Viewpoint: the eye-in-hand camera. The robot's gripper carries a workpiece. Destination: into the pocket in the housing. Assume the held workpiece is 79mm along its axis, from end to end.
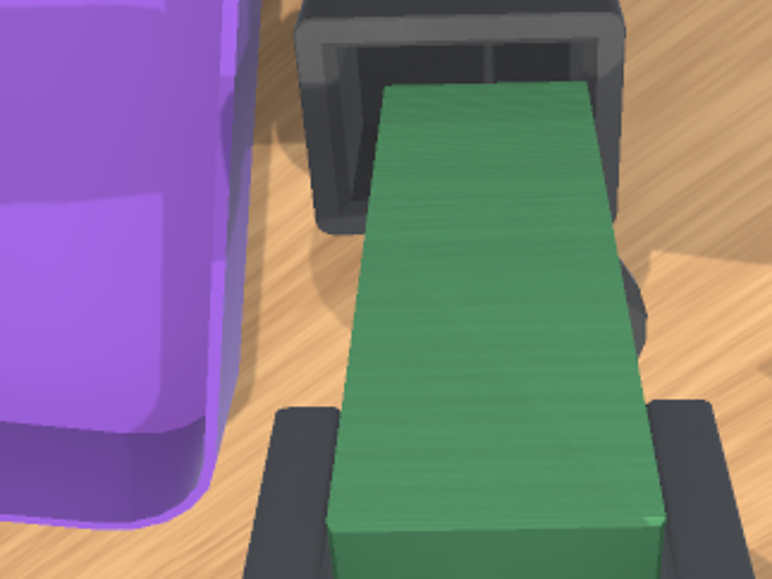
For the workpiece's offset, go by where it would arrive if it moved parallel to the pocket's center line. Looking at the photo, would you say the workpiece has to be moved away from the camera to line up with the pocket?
No
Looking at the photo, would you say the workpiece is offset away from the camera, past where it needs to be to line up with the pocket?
Yes
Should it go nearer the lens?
Yes
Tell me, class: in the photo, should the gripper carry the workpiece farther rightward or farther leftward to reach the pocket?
It should carry it farther leftward.
